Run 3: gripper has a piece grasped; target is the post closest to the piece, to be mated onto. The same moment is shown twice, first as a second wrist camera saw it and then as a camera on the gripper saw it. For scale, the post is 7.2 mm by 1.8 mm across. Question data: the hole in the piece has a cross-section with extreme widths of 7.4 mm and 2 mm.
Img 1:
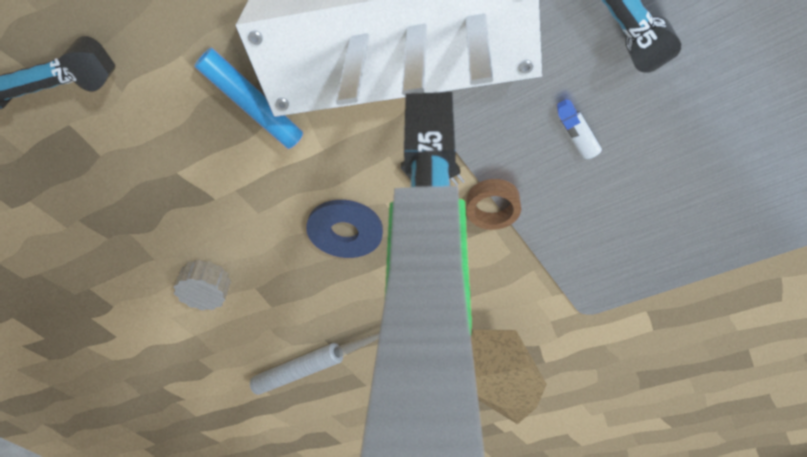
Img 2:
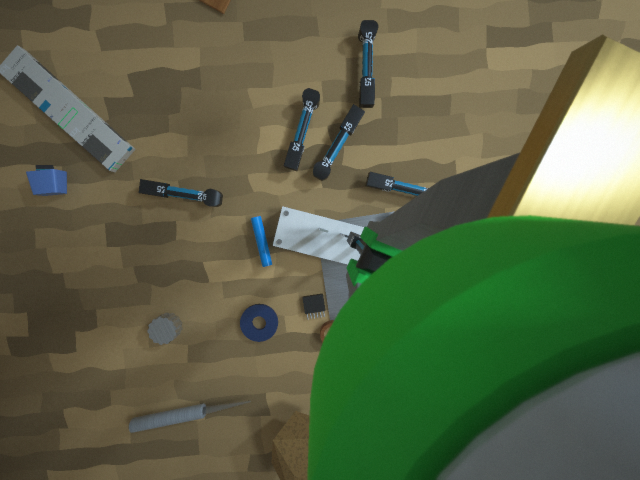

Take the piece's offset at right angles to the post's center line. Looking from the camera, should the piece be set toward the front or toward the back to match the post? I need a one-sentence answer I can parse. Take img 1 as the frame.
It should be set toward the back.
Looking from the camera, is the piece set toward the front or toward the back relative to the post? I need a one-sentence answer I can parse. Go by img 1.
It is set toward the front.
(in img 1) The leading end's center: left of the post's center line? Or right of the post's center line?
Right
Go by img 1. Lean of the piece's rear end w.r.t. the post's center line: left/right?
Right
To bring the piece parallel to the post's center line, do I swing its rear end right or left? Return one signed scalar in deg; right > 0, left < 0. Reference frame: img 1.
-1.5
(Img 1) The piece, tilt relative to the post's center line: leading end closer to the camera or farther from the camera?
Closer
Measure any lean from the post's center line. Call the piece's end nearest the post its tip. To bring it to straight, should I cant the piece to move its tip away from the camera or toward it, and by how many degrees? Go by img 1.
Tip away from the camera, 5.9°
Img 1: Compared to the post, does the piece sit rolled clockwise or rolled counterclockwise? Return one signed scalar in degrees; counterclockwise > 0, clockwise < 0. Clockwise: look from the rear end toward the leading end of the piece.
-7.7
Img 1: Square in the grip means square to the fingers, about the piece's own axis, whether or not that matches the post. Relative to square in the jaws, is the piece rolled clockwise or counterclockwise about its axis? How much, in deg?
0.0°
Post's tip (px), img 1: (412,91)
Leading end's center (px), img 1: (429,103)
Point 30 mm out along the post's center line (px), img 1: (409,152)
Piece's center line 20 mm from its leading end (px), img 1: (429,150)
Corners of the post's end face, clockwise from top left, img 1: (400,90), (423,87), (424,92), (402,95)
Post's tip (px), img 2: (348,236)
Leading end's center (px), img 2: (356,239)
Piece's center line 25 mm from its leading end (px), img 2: (361,245)
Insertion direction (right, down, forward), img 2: [-0.02, -0.06, 1.00]
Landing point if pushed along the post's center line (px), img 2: (354,238)
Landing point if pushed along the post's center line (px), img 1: (429,89)
